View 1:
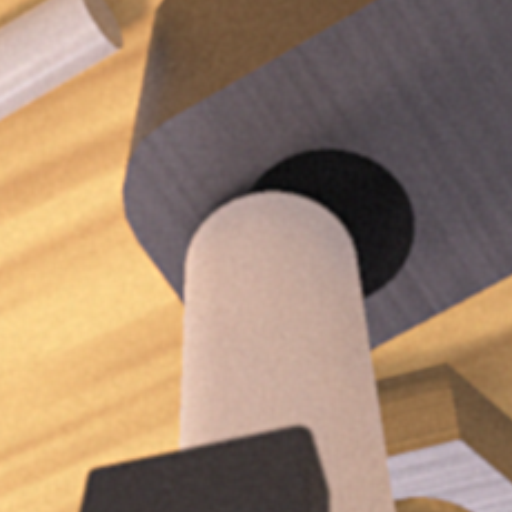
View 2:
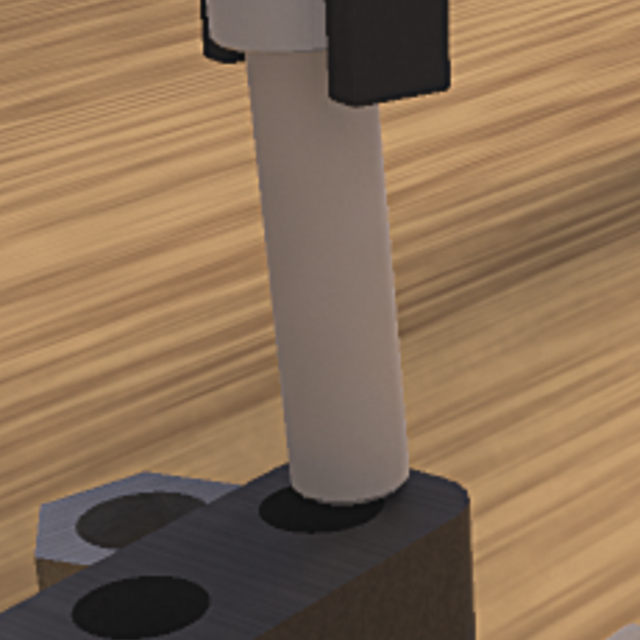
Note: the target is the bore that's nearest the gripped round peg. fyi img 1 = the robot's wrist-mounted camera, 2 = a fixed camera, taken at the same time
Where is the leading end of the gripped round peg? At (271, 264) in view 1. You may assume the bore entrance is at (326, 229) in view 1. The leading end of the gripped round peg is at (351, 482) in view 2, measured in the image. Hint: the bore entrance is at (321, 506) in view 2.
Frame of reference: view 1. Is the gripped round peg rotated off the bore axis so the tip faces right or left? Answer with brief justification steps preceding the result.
Tip at (271, 264)
30 mm back along its center line: (279, 413)
If it were straight, that would be at (270, 415)
The difference has a component of 9.7 px right
At about 10.74 px/mm, that's 9.7 / 10.74 = 0.9 mm
Its tail end leans asin(0.9 / 30) = 2° that way, so its tip points left
=> left

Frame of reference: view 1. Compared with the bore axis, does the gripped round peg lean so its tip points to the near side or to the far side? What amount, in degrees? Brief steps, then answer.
If it were straight, the gripped round peg would be seen about 28° from end-on
It's seen about 27° from end-on
Its tail end leans 28 - 27 = 1° to the near side, so its tip points to the far side
=> 1 deg to the far side

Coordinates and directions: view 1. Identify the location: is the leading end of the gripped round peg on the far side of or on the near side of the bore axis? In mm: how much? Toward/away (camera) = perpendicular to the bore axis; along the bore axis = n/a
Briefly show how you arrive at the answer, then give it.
View 1: tip at (271, 264), bore at (326, 229)
View 2: tip at (351, 482), bore at (321, 506)
Let g be the gap along the axis, d the offset away from view 1's camera, and s the offset to the right in view 1
s ≈ -6.2 mm
In view 1 it looks 3.5 mm out along the axis: 0.45 g + 0.89 d + 0.03 s = 3.5
In view 2 it looks 3.4 mm out along the axis: 0.91 g + 0.4 d - 0.13 s = 3.4
Solving: g = 1.3 mm, d = 3.5 mm
=> 3.5 mm to the far side
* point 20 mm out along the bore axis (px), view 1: (332, 320)
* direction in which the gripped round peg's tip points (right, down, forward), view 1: [-0.06, -0.42, 0.91]
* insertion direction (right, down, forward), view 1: [-0.03, -0.42, 0.91]
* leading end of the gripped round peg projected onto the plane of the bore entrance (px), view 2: (351, 489)
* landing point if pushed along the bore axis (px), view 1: (271, 259)

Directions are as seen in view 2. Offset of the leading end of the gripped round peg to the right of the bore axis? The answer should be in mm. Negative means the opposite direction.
4.8

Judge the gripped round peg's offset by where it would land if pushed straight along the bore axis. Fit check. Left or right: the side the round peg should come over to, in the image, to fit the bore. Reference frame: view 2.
Left
